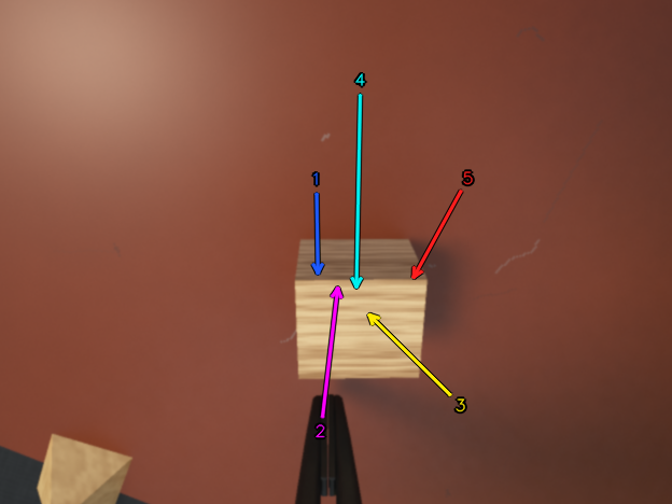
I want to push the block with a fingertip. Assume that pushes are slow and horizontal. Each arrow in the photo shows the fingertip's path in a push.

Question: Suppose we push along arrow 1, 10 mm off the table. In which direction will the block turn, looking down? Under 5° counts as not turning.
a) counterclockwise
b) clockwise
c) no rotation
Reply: a
